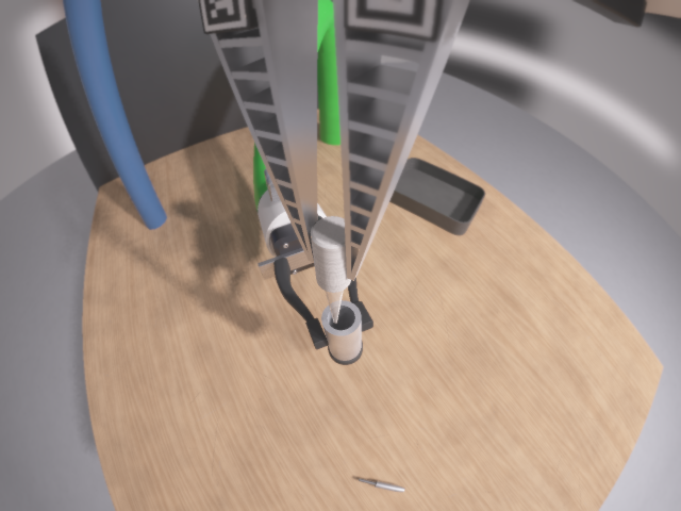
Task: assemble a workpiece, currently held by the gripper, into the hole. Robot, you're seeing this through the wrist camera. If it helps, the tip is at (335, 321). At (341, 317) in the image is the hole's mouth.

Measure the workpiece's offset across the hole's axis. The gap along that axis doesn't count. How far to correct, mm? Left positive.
-4.2 mm
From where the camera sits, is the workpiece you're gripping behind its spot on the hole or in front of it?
In front
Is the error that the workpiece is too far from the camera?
No
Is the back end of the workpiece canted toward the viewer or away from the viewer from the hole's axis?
toward
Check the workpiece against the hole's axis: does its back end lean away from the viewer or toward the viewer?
toward
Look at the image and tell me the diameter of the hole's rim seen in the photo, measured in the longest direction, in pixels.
28
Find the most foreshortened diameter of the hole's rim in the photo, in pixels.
25
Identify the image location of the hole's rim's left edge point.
(327, 319)
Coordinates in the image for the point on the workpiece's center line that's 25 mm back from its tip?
(334, 304)
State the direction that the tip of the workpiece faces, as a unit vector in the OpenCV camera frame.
[0.00, 0.60, 0.80]
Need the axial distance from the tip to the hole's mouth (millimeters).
5.8
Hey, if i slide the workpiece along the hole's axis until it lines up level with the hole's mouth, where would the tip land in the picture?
(336, 325)
